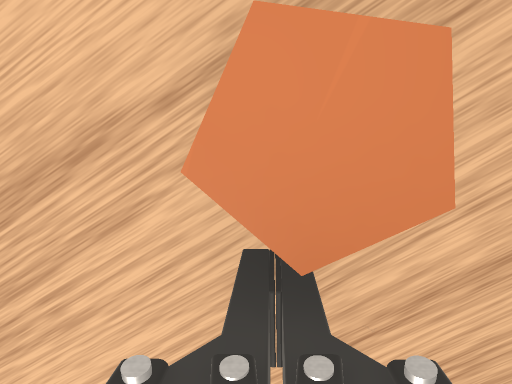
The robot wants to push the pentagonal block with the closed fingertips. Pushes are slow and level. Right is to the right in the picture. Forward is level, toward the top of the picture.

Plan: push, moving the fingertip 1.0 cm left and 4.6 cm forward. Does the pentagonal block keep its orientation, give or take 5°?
No

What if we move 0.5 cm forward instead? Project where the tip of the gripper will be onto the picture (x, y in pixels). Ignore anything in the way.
(275, 266)

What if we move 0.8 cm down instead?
(274, 268)
